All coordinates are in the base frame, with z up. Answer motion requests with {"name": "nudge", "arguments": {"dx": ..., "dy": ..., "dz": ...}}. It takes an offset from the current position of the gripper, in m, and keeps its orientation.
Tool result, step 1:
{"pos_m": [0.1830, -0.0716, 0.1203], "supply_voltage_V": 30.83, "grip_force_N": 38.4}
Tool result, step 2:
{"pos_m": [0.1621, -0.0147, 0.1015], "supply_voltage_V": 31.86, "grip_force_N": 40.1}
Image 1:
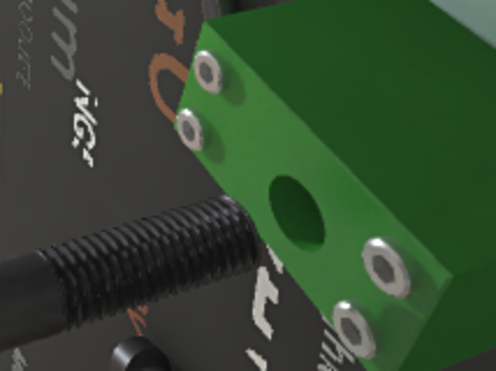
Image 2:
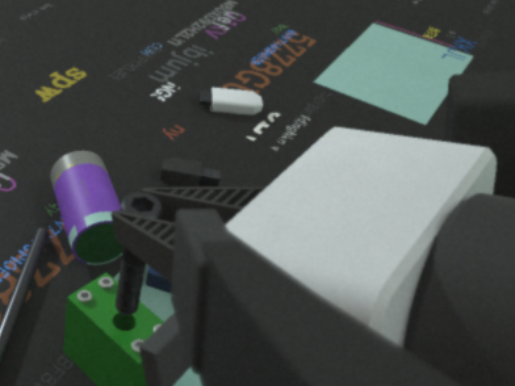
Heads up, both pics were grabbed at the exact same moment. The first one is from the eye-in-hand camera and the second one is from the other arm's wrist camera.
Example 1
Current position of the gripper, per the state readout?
[0.1621, -0.0147, 0.1015]
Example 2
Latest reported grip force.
40.1 N
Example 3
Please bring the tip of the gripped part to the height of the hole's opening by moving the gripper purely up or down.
{"name": "nudge", "arguments": {"dx": 0.0000, "dy": 0.0000, "dz": -0.0100}}
